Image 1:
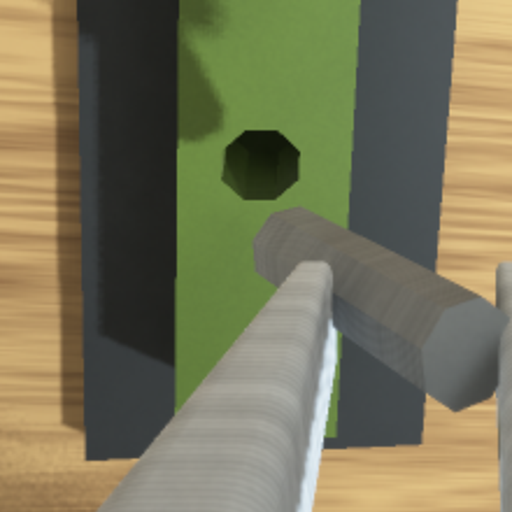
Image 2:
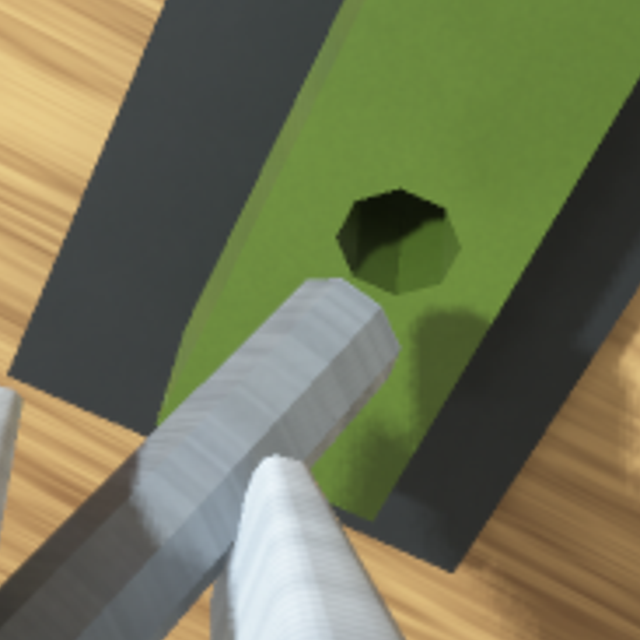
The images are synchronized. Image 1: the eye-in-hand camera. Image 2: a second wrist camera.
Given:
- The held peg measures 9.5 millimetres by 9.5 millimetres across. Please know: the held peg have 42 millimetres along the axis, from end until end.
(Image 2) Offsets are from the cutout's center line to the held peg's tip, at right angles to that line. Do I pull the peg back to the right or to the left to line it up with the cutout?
right
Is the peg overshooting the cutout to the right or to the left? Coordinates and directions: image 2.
left
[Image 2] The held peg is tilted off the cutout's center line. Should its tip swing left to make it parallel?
Yes
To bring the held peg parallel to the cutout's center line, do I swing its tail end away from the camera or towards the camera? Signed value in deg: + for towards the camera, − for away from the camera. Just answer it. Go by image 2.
8.2
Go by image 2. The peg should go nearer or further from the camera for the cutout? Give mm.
Further, 3.2 mm.
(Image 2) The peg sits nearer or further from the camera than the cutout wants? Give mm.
Nearer, 3.2 mm.
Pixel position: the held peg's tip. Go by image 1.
(289, 246)
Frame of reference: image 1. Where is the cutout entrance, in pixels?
(260, 165)
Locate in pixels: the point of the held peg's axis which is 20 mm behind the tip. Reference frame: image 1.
(360, 289)
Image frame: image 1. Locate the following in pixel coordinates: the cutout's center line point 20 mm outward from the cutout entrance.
(253, 239)
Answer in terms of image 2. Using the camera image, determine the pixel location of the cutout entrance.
(398, 242)
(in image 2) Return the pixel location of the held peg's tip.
(347, 328)
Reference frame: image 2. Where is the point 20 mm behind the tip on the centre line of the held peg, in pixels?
(201, 486)
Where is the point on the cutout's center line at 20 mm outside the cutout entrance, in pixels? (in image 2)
(386, 377)
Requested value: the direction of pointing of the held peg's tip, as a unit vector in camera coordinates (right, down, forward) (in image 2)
[0.60, -0.40, 0.69]
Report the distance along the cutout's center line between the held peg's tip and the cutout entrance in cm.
1.86 cm
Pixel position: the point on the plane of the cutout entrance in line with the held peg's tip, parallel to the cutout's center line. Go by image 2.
(363, 208)
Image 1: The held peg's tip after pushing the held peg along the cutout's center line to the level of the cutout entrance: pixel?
(291, 177)
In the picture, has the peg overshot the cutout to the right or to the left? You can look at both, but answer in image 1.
It has overshot to the right.
